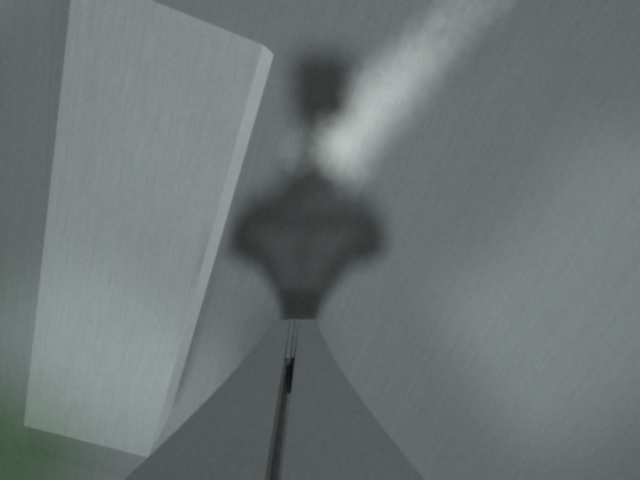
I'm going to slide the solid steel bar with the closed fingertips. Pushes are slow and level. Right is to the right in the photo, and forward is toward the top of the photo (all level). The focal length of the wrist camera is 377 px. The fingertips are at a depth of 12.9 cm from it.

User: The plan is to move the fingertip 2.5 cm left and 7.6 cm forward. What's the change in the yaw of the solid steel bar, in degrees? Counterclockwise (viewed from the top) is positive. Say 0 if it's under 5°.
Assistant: 16

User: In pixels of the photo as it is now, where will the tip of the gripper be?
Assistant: (197, 98)

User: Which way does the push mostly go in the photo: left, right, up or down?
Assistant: up

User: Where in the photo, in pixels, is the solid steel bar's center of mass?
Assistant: (137, 257)
